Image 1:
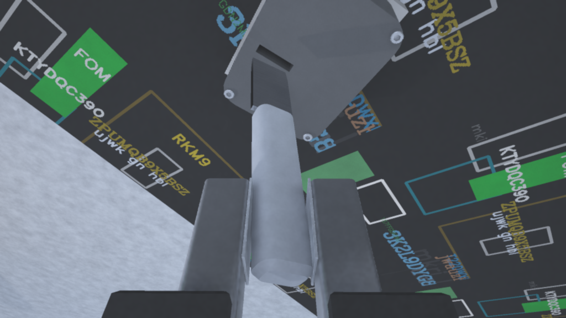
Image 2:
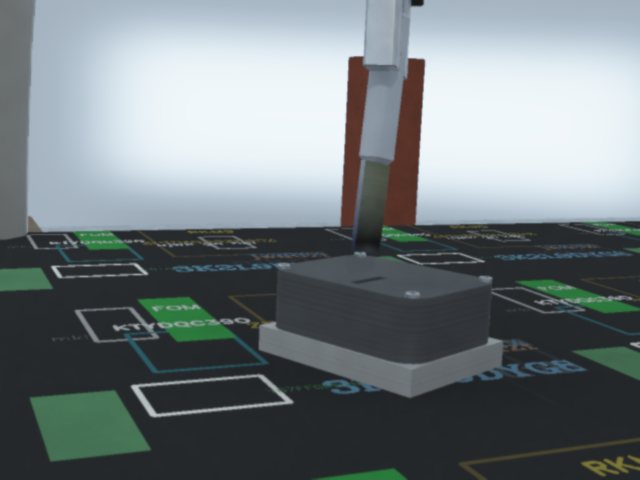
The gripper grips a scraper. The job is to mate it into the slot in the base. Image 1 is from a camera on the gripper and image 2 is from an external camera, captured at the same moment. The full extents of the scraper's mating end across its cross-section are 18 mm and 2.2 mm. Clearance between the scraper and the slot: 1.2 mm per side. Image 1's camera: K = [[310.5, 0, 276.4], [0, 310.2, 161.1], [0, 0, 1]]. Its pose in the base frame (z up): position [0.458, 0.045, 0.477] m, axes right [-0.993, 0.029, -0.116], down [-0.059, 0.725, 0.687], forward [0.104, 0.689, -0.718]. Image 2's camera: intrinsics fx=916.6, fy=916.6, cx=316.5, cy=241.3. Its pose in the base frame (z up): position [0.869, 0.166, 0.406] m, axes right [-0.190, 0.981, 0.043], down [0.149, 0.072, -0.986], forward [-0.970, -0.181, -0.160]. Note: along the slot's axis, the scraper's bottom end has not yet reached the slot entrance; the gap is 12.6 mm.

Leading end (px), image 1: (269, 66)
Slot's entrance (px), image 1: (274, 58)
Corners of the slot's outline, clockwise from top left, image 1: (259, 44), (293, 65), (289, 72), (255, 51)
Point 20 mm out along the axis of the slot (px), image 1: (269, 77)
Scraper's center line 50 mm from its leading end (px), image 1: (273, 134)
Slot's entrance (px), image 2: (368, 280)
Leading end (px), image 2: (365, 251)
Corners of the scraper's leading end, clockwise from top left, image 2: (351, 250), (376, 253), (378, 253), (353, 250)
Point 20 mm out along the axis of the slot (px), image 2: (371, 234)
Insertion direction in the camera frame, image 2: [-0.04, 0.99, 0.16]
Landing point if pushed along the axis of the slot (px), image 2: (363, 280)
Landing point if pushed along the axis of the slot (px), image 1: (272, 54)

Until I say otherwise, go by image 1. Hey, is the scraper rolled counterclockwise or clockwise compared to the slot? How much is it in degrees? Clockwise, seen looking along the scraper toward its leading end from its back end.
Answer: Counterclockwise, 1.6°

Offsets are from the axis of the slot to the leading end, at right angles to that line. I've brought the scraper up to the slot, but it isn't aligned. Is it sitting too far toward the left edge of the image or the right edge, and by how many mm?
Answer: The left edge, 1.7 mm

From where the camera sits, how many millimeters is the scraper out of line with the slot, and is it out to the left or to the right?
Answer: 1.7 mm, to the left

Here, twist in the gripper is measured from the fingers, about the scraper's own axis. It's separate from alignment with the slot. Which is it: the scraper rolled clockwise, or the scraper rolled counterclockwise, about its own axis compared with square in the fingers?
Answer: Clockwise

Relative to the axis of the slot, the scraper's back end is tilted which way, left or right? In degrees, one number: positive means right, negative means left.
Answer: 9.9

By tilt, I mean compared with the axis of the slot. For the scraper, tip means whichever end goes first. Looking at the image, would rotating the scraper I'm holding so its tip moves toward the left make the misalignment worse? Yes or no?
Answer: Yes

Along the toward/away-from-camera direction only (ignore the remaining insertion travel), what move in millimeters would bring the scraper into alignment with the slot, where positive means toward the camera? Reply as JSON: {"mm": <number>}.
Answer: {"mm": -1.6}

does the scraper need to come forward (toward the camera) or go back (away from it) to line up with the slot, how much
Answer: back, 1.6 mm
